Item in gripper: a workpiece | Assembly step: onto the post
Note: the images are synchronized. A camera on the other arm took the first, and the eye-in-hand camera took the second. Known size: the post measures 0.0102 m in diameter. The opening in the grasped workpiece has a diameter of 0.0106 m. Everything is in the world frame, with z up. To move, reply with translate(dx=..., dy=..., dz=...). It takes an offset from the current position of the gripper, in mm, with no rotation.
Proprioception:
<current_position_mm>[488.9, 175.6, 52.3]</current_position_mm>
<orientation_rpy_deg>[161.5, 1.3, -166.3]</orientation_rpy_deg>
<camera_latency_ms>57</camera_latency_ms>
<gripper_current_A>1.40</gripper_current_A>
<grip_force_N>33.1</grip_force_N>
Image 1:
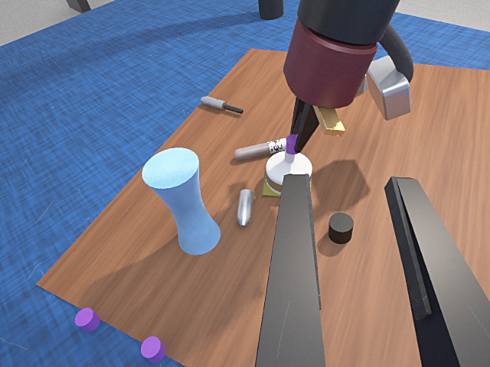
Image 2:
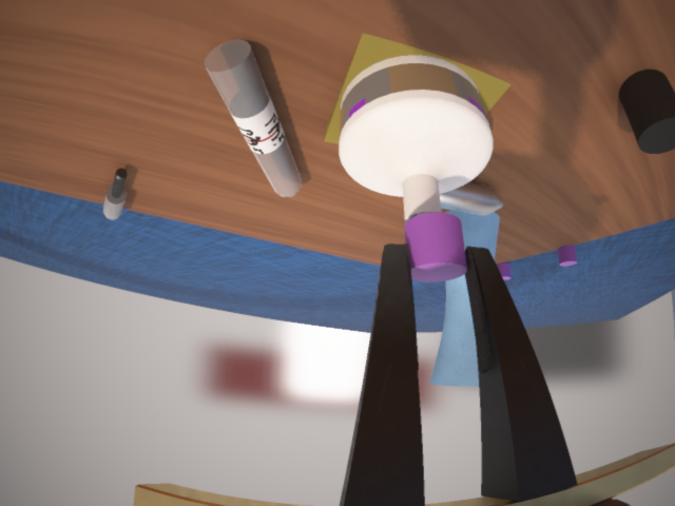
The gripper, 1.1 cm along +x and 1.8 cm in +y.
translate(dx=11.0, dy=18.0, dz=0.0)
